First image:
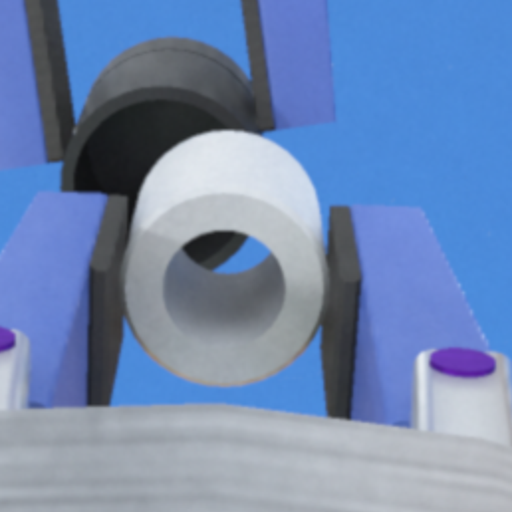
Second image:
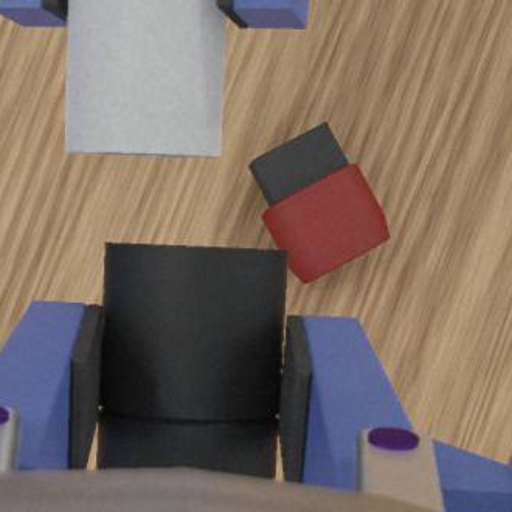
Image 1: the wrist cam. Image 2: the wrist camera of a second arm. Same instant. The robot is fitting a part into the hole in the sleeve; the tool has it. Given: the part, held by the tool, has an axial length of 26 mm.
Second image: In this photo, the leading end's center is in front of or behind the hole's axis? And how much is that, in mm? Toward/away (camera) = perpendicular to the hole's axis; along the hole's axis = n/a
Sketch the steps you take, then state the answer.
The second image: leading end at [142, 154], hole at [196, 246]
The first image: leading end at [227, 221], hole at [161, 186]
Let g be the gap along the axis, d the offset away from the second image's camera, and s the offset to the right in the second image
s ≈ -7.2 mm
In the second image it looks 10.9 mm out along the axis: 1.0 g = 10.9
In the first image it looks 2.4 mm out along the axis: 0.27 g + 0.91 d + 0.33 s = 2.4
Solving: g = 10.9 mm, d = 2.0 mm
Final answer: behind, 2.0 mm
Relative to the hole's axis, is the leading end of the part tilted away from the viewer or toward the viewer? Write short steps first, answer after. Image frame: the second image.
Leading end at [142, 154]
10 mm back along its center line: [145, 71]
If it were straight, that would be at [146, 71]
The difference has a component of 0.4 px toward the viewer
At about 1.01 px/mm, that's 0.4 / 1.01 = 0.4 mm
Its rear end leans asin(0.4 / 10) = 2° that way, so its leading end points away from the viewer
Final answer: away
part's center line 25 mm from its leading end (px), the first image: [223, 287]
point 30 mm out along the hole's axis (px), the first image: [146, 270]
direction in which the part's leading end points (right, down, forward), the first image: [0.09, -0.31, 0.95]
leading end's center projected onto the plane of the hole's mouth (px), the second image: [138, 243]
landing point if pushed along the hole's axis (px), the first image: [228, 193]
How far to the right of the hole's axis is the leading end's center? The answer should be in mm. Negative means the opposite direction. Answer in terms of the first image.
7.5
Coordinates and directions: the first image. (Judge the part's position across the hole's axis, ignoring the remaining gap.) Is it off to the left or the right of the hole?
right
